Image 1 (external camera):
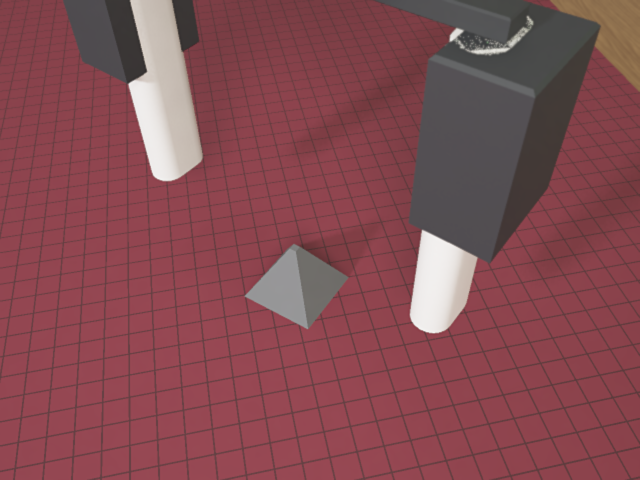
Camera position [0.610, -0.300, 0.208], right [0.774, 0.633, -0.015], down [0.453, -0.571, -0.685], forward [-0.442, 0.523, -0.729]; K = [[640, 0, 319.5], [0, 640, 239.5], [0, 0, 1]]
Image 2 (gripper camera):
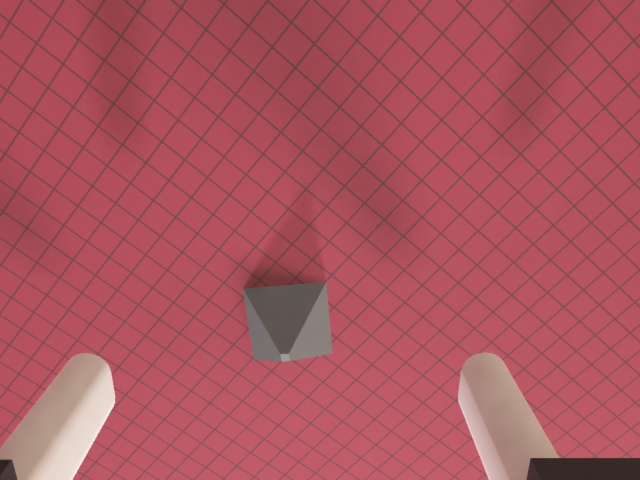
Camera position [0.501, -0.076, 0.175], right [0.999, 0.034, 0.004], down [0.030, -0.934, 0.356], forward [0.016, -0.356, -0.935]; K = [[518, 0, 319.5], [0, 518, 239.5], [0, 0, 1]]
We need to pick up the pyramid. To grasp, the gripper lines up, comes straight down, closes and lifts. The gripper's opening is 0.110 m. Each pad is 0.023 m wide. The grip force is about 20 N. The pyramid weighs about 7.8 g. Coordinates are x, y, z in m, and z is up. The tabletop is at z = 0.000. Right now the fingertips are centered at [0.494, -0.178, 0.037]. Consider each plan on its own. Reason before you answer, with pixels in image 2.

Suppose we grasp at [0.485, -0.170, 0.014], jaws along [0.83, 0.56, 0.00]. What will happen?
Open fingertips: [143, 393] and [400, 246]
Their height above the table: 0.014 m
Way in: clear.
The fingers overlap it by 0.010 m from their tips.
They meet a corner or a slope.
That's too steep for friction to hold.
Answer: It slips out of the fingers as they lift.

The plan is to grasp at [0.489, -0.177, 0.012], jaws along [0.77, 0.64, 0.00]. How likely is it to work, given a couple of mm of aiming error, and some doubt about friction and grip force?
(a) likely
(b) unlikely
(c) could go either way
Open fingertips: [167, 414] and [401, 252]
Their height above the table: 0.012 m
Way in: clear.
The fingers overlap it by 0.013 m from their tips.
They meet a corner or a slope.
That's too steep for friction to hold.
Answer: b
